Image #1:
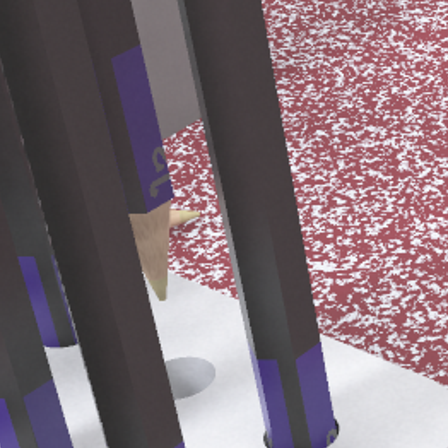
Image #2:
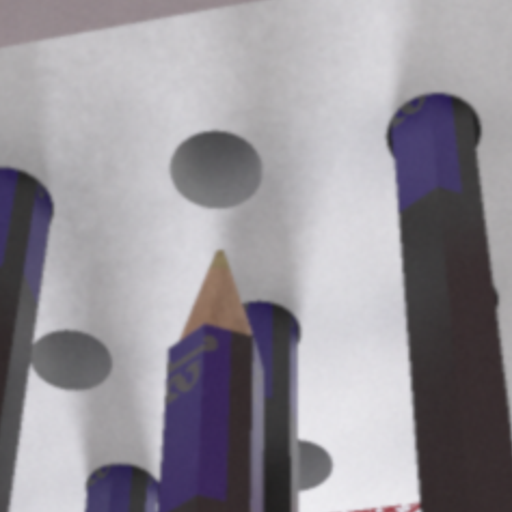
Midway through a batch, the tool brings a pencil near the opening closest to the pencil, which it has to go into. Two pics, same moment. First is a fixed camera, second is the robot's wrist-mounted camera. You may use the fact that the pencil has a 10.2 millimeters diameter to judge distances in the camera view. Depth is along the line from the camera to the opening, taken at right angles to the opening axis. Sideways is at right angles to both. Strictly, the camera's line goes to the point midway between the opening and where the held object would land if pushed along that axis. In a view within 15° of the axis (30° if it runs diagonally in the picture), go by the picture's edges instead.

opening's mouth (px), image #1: (179, 378)
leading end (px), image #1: (162, 299)
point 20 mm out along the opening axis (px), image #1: (152, 265)
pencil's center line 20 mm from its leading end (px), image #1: (134, 178)
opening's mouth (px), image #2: (216, 170)
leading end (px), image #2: (220, 253)
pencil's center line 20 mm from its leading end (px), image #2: (215, 380)
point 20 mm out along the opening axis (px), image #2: (211, 285)
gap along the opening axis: 14.6 mm
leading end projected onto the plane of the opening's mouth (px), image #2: (223, 171)
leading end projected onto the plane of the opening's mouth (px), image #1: (181, 380)

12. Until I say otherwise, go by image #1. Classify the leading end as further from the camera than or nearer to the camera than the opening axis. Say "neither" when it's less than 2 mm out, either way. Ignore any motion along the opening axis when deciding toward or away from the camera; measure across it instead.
neither

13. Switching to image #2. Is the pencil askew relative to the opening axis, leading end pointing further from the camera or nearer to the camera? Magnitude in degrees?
0°

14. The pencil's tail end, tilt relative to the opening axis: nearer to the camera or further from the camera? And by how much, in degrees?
0°
